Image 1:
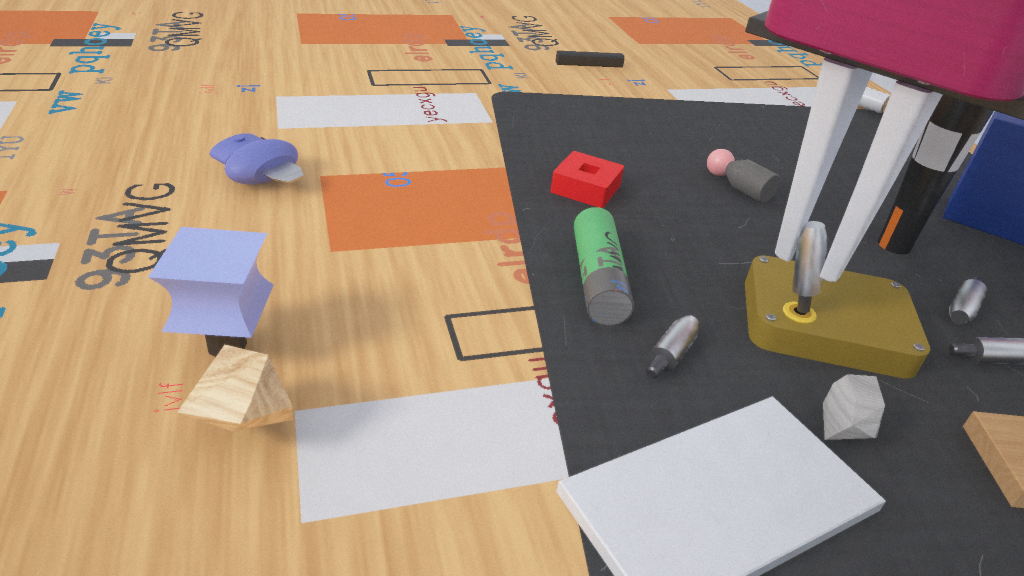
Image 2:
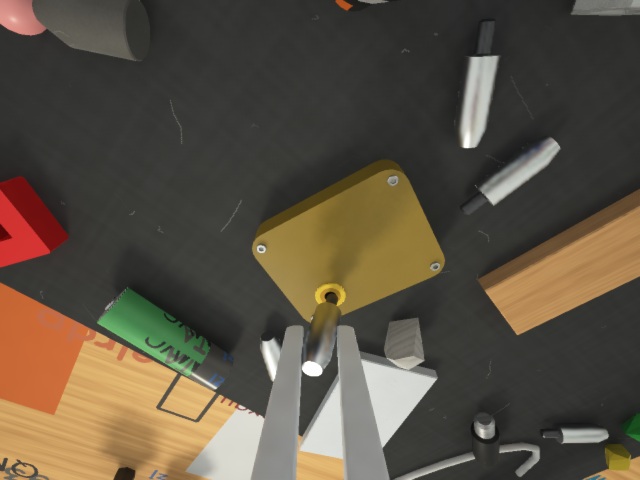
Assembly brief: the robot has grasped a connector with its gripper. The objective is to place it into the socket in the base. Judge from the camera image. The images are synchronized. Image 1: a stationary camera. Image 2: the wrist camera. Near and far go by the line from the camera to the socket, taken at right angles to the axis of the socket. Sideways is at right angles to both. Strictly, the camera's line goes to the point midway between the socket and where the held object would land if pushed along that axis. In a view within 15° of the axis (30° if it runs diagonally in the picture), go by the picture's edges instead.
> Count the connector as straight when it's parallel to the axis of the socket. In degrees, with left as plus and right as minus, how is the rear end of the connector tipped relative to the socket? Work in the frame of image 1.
+12°
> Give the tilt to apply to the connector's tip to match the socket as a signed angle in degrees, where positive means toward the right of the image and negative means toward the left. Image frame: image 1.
-12°
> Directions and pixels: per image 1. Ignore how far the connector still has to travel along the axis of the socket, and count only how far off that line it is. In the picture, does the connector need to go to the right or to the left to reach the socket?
It needs to go to the left.
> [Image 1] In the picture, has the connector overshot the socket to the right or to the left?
It has overshot to the right.
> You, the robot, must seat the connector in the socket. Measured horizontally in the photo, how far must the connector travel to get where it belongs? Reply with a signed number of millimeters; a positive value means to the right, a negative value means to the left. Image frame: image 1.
-1.2 mm
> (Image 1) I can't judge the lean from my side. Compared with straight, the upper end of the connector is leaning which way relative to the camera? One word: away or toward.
away
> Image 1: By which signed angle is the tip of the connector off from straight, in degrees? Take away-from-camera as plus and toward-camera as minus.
-2°
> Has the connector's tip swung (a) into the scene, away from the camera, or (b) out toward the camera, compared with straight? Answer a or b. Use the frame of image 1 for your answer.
b
